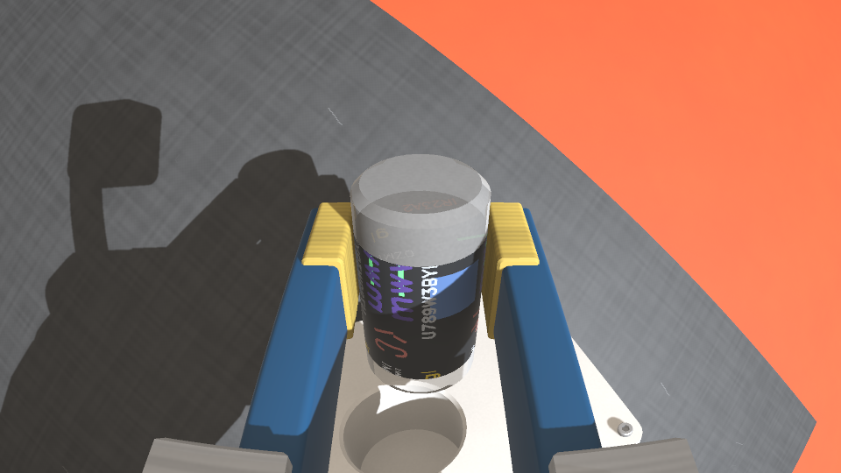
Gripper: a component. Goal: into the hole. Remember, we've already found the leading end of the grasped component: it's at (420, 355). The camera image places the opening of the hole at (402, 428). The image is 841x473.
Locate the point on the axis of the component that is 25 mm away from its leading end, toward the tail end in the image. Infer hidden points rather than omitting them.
(420, 287)
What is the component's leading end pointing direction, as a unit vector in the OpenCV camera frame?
[0.00, 0.81, 0.58]
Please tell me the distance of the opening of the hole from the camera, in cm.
14.5 cm
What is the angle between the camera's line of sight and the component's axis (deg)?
40°
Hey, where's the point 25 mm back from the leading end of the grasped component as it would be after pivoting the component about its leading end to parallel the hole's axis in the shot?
(409, 284)
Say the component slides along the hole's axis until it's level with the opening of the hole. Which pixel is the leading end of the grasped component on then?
(427, 404)
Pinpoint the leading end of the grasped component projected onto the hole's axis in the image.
(391, 380)
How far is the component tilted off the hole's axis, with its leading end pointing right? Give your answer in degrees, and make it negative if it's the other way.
-5
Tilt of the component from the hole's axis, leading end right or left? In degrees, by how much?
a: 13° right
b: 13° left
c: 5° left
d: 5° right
c
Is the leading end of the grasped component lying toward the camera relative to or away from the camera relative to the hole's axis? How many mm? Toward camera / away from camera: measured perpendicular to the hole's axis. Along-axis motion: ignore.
away, 7 mm
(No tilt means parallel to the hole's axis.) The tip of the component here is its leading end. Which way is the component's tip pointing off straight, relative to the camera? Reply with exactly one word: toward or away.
away
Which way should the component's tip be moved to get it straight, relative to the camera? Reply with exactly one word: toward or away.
toward
